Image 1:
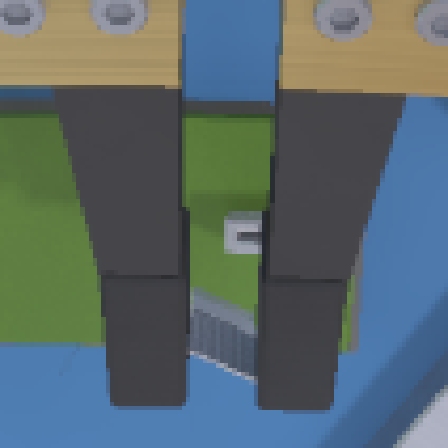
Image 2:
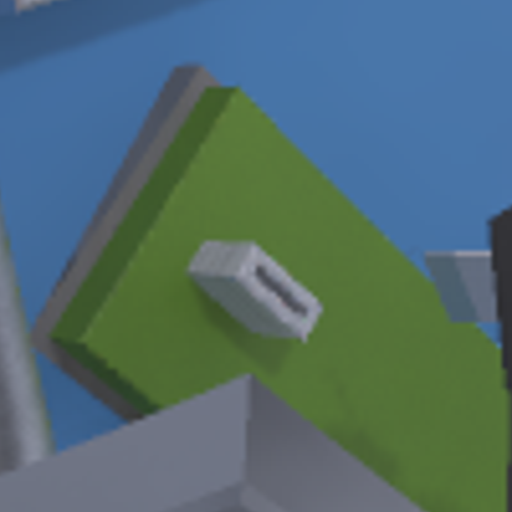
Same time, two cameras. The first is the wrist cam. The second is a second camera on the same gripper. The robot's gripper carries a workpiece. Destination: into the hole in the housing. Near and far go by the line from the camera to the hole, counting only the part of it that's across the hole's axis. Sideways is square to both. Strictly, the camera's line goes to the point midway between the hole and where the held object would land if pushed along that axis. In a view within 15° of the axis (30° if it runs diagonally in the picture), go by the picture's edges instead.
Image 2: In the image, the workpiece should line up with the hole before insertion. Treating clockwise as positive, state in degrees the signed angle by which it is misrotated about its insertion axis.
+24°

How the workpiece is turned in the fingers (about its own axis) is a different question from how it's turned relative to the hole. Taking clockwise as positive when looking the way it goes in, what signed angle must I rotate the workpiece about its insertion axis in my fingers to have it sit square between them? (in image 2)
-24°

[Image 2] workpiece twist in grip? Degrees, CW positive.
+24°

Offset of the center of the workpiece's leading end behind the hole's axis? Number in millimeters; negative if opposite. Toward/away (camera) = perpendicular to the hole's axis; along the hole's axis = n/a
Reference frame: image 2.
7.7

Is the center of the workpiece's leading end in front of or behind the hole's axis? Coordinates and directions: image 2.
behind

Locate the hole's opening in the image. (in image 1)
(269, 238)

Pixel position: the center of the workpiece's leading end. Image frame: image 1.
(223, 301)

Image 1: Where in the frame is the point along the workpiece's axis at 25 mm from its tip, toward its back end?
(221, 361)

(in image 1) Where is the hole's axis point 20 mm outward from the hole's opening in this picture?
(270, 270)

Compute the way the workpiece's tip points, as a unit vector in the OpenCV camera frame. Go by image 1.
[-0.02, -0.39, 0.92]

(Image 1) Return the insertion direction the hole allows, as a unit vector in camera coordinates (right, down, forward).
[0.01, -0.39, 0.92]

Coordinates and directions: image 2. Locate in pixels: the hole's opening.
(283, 293)

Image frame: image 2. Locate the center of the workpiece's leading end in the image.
(438, 286)

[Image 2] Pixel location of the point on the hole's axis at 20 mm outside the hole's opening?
(431, 306)

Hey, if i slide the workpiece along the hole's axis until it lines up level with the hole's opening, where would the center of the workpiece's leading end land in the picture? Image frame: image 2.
(339, 279)

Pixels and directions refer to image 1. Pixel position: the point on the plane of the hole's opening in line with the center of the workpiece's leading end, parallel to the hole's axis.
(226, 277)

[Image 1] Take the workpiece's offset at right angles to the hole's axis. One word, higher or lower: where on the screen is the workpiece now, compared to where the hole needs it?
lower

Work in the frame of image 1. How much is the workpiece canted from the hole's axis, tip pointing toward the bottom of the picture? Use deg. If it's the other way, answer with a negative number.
-1
